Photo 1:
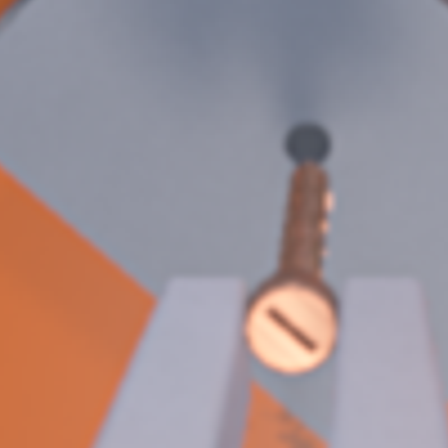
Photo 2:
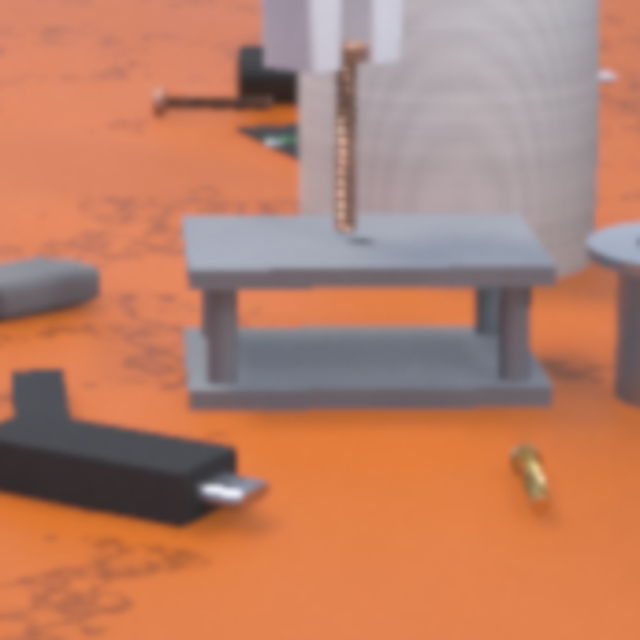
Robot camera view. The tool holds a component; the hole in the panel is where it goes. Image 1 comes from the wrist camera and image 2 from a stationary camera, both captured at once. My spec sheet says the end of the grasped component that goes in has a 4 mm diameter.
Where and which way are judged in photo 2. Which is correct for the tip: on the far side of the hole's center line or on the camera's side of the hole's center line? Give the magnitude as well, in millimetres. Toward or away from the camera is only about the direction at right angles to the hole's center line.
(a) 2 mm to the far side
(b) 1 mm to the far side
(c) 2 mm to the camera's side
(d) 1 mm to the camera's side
a
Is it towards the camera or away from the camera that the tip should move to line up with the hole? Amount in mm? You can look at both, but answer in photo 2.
2 mm towards
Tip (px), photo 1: [309, 181]
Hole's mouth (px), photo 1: [308, 145]
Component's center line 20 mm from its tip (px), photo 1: [299, 272]
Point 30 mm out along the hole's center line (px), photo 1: [289, 281]
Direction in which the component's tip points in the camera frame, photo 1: [-0.01, -0.19, 0.98]
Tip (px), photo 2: [345, 229]
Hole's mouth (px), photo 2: [360, 241]
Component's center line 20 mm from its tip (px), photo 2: [346, 108]
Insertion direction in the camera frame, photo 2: [0.01, 0.97, 0.23]
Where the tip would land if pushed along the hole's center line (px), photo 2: [345, 238]
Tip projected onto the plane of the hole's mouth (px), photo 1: [310, 175]
